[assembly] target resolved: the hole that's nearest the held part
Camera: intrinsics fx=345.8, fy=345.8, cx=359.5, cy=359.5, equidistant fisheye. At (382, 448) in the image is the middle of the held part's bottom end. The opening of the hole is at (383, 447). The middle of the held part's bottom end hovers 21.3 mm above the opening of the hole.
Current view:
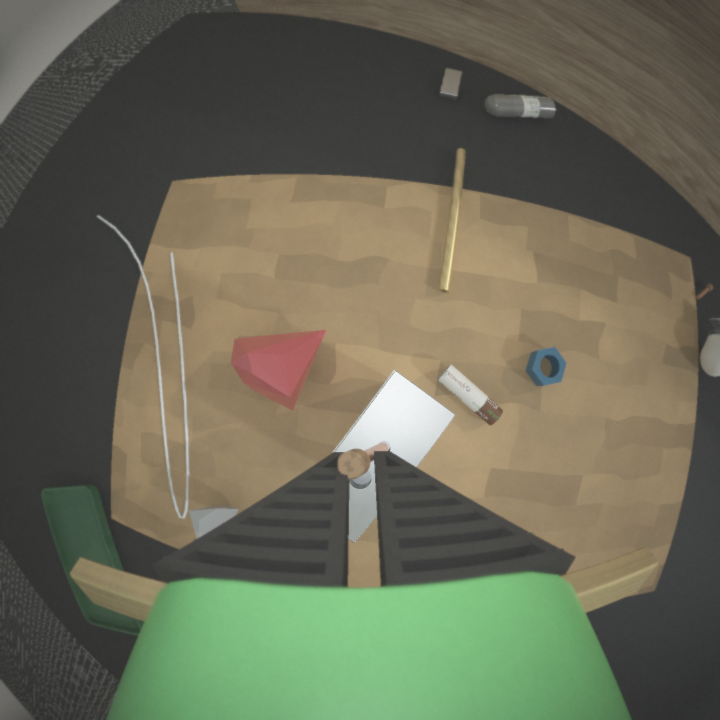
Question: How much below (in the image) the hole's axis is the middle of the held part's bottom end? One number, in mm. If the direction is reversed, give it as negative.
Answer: -2.8
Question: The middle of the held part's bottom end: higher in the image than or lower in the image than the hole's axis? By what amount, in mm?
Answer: 2.8 mm higher
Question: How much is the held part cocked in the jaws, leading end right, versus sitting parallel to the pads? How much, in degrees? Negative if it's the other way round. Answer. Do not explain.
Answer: 18
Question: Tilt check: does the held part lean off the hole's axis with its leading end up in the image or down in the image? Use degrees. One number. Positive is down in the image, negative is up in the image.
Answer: 0
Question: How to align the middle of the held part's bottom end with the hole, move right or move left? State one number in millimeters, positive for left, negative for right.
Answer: -0.1
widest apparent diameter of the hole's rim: 14 px
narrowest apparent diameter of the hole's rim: 14 px
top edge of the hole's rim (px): (383, 440)
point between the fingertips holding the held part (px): (361, 457)
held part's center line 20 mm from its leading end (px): (365, 457)
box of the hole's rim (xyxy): [376, 440, 390, 454]
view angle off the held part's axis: 17°
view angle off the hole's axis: 8°
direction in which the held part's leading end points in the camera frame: [0.32, 0.10, 0.94]
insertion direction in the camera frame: [0.08, 0.11, 0.99]
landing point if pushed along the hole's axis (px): (383, 440)
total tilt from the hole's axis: 14°
